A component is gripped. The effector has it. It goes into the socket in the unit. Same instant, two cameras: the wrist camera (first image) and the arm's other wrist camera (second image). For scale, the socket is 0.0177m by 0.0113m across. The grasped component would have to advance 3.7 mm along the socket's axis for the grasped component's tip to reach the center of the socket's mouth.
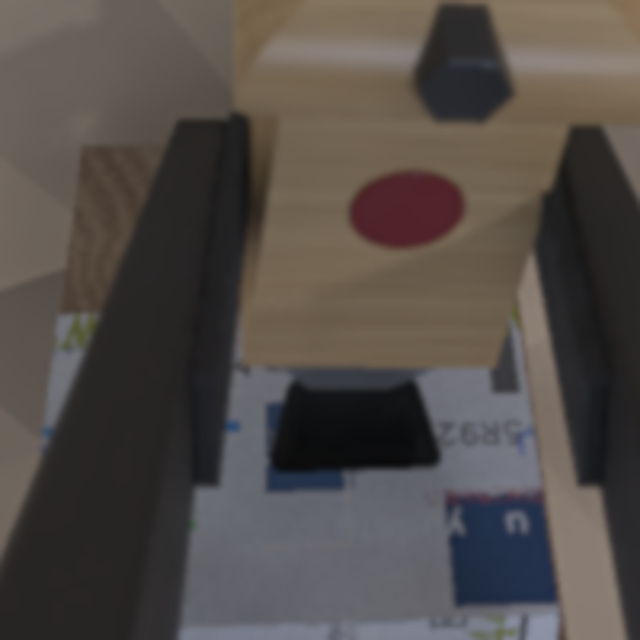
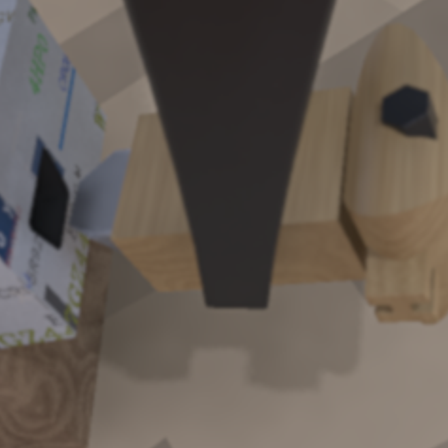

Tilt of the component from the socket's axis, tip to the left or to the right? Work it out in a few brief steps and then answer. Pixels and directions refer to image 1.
Tip at (346, 364)
50 mm back along its center line: (418, 27)
If it were straight, that would be at (345, 13)
The difference has a component of 73.4 px to the right
At about 11.43 px/mm, that's 73.4 / 11.43 = 6.4 mm
Its rear end leans asin(6.4 / 50) = 7° that way, so its tip points to the left
Answer: left
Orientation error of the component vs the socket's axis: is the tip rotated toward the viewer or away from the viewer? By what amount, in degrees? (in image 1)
2° away
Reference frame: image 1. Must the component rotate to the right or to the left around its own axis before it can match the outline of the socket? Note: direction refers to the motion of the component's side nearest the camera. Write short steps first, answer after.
Across its tip, its midline runs from (303, 363) to (388, 364)
Matched to the socket, that would run from (303, 362) to (389, 366)
So it's rolled about 2° to the right
Answer: left
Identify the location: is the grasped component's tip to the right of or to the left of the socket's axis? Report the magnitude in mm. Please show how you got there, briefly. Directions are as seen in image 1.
Tip at (346, 364), socket at (354, 421)
Gap along the axis ≈ 3.7 mm
Pushed straight in, it lands at (346, 385)
Its miss has a component of 7.7 px to the left
Scale that way ≈ 9.49 px/mm
Offset = 7.7 / 9.49 = 0.8 mm
Answer: 0.8 mm left
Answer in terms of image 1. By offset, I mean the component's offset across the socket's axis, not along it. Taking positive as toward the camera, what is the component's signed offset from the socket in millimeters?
-4.3 mm
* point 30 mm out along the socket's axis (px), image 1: (354, 231)
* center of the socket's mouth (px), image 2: (51, 202)
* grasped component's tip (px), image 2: (82, 210)
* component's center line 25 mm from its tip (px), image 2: (213, 197)
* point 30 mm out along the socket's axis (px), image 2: (215, 171)
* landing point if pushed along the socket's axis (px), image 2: (63, 213)
